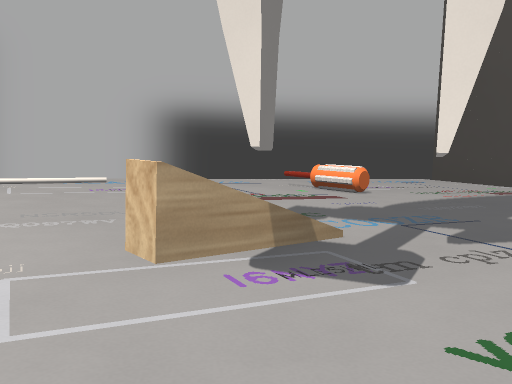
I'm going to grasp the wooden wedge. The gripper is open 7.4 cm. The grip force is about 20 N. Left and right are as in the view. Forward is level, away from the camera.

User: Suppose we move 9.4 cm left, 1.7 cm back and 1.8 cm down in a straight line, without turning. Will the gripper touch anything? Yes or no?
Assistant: Yes
